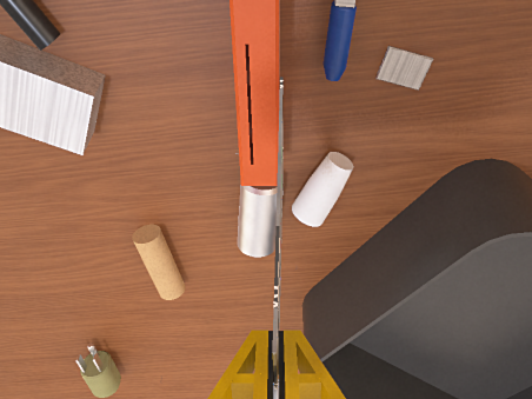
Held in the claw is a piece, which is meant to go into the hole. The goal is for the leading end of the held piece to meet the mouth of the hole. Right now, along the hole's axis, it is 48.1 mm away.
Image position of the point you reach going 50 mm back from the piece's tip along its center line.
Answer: (278, 267)

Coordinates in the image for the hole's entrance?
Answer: (249, 109)

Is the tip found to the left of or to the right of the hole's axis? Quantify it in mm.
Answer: Right, 12.7 mm

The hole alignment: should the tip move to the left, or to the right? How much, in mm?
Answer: Left, 12.7 mm

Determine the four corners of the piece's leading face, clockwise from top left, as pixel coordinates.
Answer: (280, 79), (283, 80), (282, 183), (280, 183)

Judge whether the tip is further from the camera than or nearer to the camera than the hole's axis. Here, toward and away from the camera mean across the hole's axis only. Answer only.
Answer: Nearer

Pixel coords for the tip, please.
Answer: (281, 138)

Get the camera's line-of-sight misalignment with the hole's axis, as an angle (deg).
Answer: 27.3°

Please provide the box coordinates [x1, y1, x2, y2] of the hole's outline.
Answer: [245, 46, 253, 163]

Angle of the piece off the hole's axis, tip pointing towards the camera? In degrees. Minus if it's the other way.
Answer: 18.6

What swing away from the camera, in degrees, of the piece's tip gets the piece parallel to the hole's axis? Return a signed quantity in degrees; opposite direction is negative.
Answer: 18.6

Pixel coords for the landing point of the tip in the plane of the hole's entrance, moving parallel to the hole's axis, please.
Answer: (281, 77)
